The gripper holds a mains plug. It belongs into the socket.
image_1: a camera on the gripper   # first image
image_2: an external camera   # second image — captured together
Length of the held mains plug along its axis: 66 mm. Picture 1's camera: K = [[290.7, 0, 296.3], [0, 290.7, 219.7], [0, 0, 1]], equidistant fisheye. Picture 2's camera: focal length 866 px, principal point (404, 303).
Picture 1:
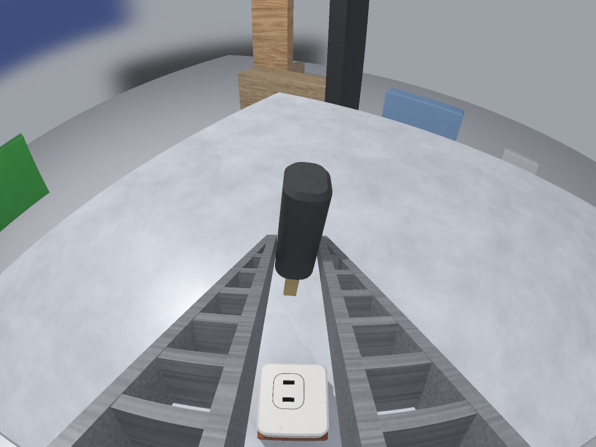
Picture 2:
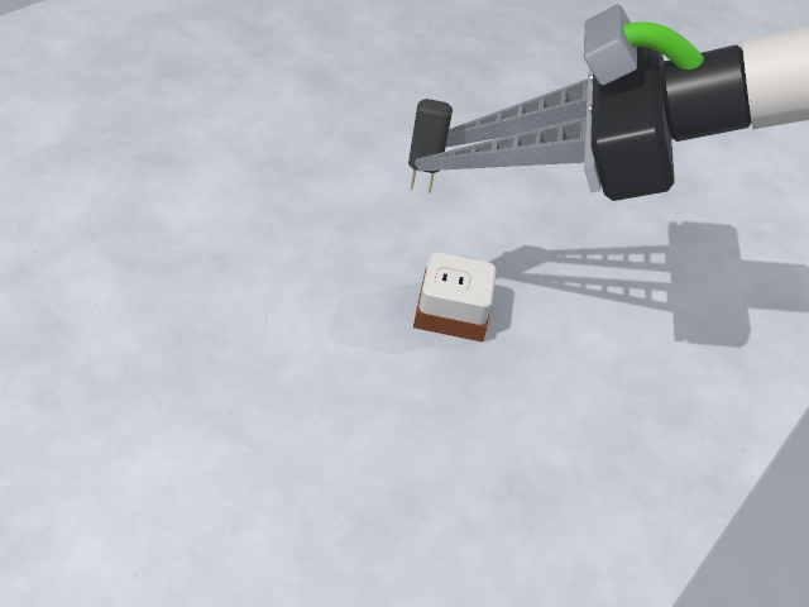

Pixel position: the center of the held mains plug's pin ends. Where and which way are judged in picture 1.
(289, 284)
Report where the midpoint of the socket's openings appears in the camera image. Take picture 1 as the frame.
(288, 390)
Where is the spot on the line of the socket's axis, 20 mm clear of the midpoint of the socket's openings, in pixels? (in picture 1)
(288, 383)
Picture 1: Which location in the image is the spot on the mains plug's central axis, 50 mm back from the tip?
(302, 211)
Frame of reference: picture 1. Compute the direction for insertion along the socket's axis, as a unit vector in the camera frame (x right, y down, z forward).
[-0.01, 0.73, 0.68]
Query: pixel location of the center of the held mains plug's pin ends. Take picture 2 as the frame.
(420, 189)
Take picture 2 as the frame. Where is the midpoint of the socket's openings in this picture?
(452, 279)
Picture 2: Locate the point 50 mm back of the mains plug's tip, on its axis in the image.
(431, 126)
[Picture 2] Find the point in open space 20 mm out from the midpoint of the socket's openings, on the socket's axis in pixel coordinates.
(457, 260)
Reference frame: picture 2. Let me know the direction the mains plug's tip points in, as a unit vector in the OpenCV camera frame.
[-0.13, 0.74, 0.66]
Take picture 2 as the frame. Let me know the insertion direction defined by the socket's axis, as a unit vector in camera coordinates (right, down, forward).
[-0.12, 0.66, 0.74]
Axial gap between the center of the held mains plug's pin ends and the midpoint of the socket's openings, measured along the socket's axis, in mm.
80.8 mm
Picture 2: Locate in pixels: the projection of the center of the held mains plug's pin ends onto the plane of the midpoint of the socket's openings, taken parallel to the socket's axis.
(407, 269)
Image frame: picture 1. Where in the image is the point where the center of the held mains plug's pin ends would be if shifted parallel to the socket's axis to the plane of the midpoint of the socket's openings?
(290, 344)
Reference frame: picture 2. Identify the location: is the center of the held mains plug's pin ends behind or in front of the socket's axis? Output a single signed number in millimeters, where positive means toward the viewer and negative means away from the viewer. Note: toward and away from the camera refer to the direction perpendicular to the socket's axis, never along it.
-0.9
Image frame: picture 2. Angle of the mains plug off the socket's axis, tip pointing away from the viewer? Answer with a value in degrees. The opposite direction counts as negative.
-6
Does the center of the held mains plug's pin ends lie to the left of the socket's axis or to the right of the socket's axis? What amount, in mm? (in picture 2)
left, 36.0 mm
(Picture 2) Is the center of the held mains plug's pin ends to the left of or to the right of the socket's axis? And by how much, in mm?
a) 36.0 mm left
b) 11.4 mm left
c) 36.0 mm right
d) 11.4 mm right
a
